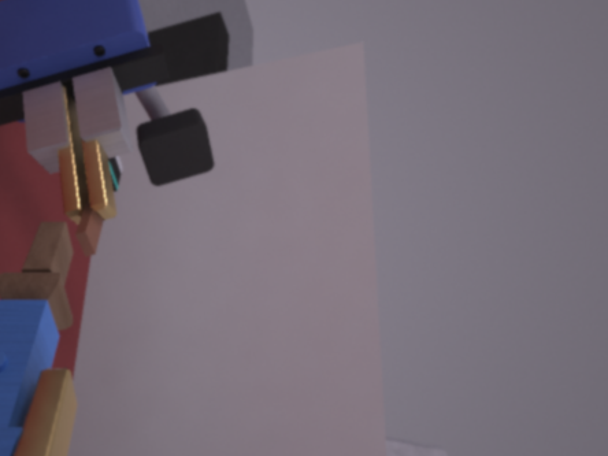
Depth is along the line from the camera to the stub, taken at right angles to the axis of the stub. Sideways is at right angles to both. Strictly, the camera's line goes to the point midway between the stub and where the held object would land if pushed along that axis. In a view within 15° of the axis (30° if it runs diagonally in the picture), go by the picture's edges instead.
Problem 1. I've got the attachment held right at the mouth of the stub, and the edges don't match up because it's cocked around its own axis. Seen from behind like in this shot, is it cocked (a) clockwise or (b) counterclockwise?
a
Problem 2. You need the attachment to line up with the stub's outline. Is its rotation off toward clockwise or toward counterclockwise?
It's off toward clockwise.
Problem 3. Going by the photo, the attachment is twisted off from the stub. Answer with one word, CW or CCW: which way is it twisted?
CW
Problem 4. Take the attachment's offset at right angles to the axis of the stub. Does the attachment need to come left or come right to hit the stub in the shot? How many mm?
Right, 9.6 mm
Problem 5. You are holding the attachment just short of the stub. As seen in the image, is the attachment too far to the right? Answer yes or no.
No
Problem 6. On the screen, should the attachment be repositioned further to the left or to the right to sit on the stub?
It should be repositioned further to the right.
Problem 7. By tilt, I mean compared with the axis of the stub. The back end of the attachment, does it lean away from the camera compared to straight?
Yes
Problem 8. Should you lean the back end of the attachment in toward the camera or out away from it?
toward
